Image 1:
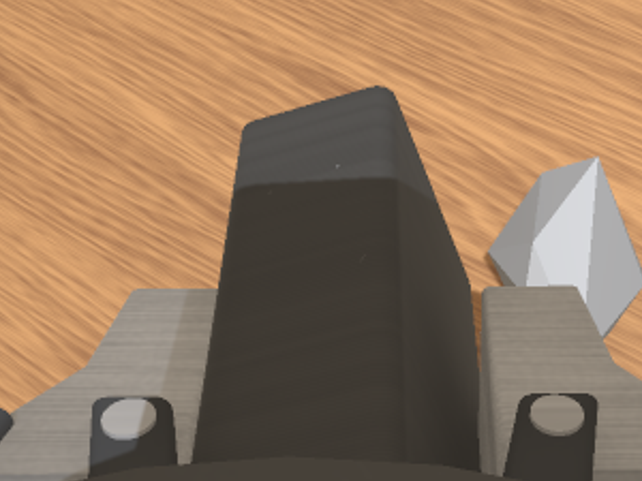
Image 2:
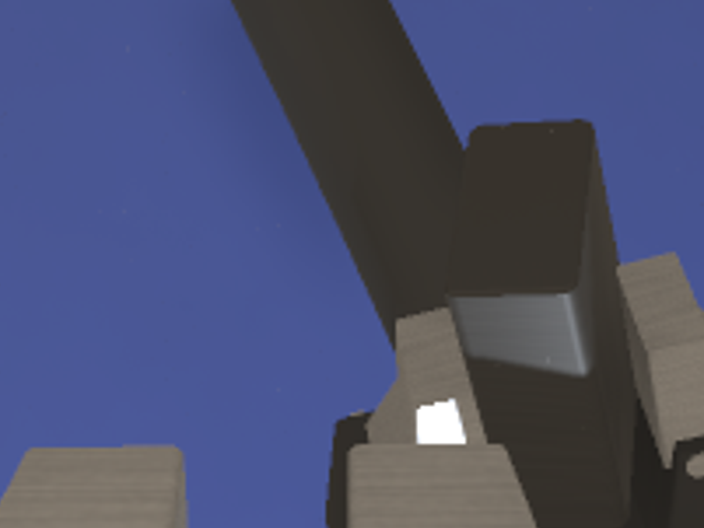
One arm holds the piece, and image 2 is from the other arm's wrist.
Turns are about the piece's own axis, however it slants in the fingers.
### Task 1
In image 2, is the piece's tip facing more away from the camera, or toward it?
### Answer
Toward

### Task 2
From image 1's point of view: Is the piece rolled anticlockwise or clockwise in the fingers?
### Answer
Anticlockwise

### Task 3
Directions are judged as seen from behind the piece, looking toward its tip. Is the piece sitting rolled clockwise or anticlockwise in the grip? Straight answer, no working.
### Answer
Anticlockwise
